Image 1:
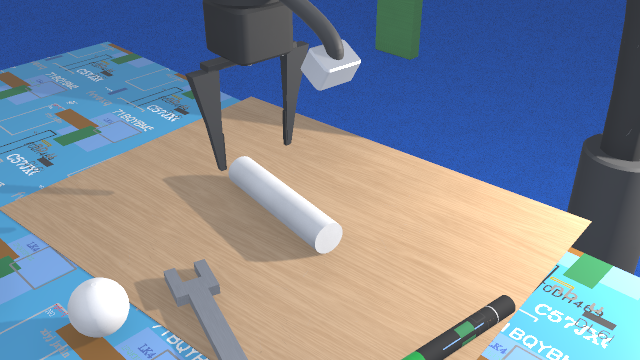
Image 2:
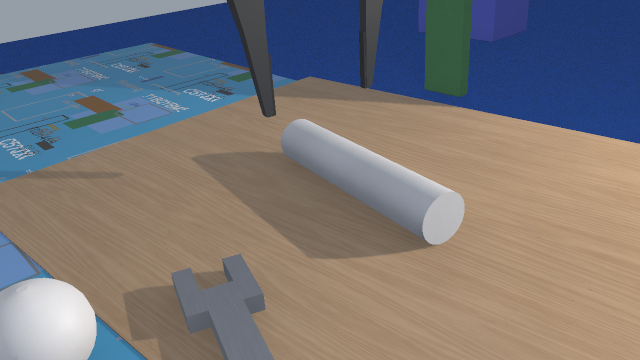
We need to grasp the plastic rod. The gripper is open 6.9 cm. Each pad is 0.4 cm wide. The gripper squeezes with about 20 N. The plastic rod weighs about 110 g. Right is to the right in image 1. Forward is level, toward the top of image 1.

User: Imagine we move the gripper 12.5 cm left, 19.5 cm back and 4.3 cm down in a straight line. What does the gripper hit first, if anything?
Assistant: The ball
